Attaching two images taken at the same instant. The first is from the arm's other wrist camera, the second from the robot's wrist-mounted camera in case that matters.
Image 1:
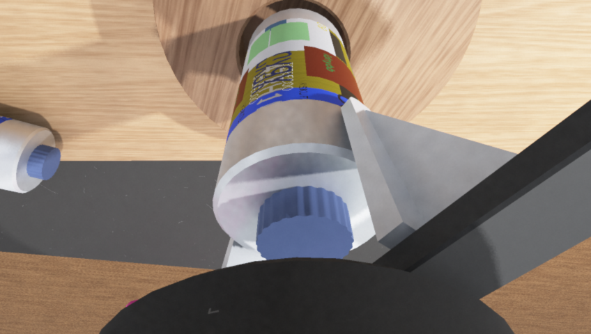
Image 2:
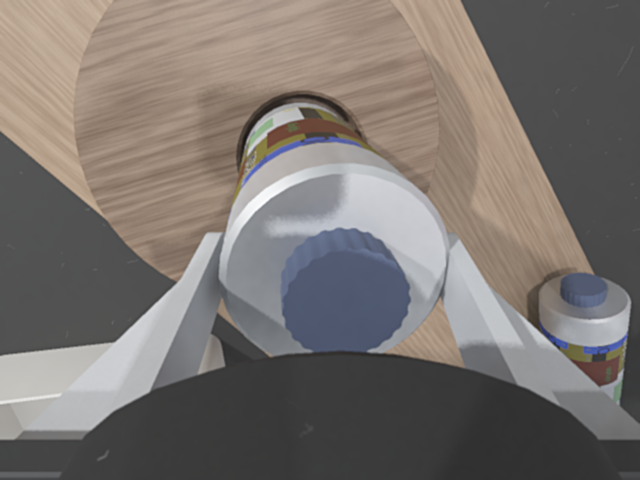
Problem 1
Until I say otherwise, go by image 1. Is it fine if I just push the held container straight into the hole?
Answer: Yes. It's lined up and straight, so slide it straight in.
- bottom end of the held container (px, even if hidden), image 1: (295, 59)
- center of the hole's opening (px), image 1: (293, 59)
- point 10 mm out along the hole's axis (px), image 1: (293, 66)
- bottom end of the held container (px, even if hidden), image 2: (301, 161)
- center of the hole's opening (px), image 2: (304, 161)
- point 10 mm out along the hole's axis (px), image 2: (305, 165)
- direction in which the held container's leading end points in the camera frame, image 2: [-0.14, -0.42, 0.90]
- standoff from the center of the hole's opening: 2.5 mm
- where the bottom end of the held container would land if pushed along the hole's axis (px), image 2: (300, 160)
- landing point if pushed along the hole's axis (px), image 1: (295, 57)
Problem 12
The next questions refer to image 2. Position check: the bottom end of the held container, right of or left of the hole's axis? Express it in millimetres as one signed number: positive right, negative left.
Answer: -1.7
